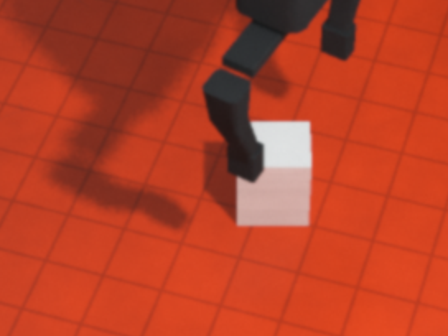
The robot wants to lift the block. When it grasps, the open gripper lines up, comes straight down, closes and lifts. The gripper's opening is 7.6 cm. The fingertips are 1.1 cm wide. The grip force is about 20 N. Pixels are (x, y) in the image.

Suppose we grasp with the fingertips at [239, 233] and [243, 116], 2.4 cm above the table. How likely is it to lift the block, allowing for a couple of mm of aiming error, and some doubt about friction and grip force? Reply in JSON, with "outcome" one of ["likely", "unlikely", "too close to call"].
{"outcome": "likely"}
